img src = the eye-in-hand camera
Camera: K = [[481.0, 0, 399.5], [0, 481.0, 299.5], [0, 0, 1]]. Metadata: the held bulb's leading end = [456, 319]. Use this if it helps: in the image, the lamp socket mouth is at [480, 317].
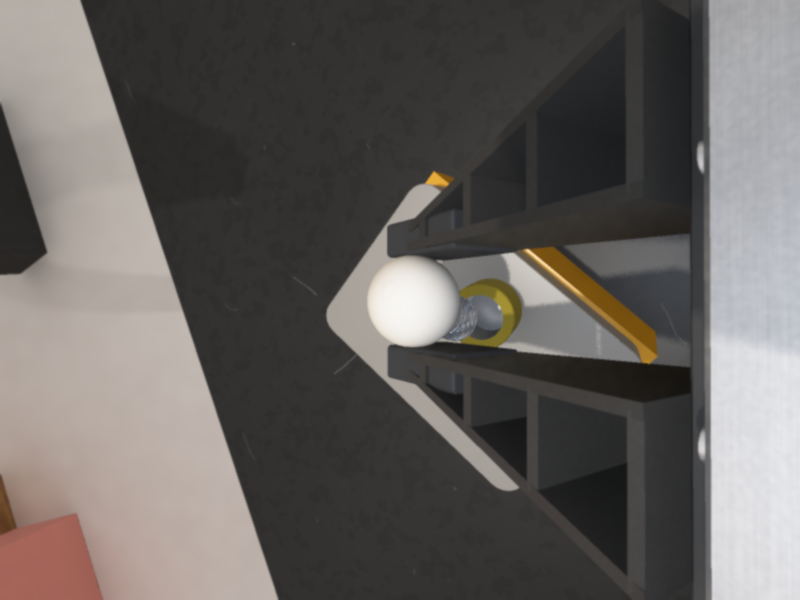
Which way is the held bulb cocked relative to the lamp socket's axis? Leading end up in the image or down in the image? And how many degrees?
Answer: Down, 20.1 deg

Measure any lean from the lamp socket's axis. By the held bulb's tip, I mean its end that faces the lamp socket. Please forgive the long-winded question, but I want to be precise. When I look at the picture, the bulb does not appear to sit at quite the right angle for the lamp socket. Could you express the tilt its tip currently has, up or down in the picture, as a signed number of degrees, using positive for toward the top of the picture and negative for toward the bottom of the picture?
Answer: -20.1°

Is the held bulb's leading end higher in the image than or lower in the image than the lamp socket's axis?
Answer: Higher

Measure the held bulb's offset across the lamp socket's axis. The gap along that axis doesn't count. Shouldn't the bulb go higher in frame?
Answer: No

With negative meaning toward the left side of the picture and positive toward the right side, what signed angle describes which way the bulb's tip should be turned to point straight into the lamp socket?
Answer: -7.6°

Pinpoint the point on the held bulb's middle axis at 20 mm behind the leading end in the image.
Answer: [428, 307]

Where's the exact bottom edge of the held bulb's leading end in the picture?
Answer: [453, 340]

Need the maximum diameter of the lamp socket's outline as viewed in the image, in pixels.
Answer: 46 px

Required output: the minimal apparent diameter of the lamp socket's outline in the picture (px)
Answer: 43 px

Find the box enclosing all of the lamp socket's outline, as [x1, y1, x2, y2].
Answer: [458, 295, 503, 339]

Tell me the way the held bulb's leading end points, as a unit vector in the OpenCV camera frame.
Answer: [0.48, 0.20, 0.85]

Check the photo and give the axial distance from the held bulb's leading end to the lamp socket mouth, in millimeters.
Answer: 8.5 mm

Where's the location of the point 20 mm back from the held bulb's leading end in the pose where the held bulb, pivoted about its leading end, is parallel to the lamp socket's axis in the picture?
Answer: [436, 334]

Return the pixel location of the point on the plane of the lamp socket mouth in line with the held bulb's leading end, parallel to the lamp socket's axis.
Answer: [464, 314]

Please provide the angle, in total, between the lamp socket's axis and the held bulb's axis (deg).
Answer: 21.6 deg
